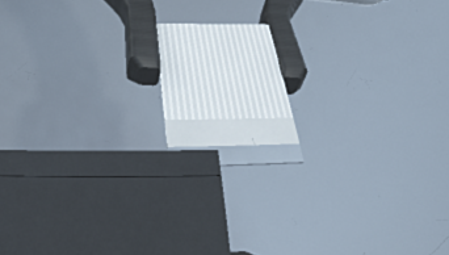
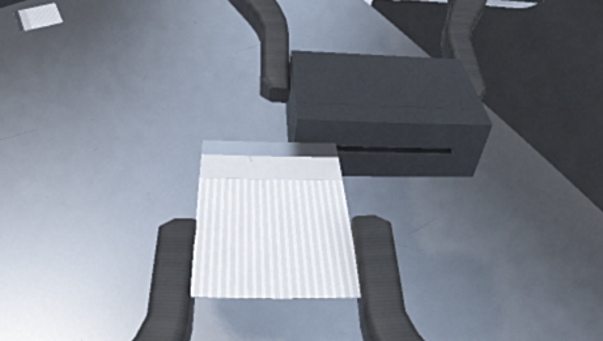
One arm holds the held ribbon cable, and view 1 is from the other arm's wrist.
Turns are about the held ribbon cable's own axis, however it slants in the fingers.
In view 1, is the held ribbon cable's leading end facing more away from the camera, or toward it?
toward

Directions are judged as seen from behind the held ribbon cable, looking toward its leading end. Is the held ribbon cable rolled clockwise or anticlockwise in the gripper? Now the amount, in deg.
4 degrees clockwise
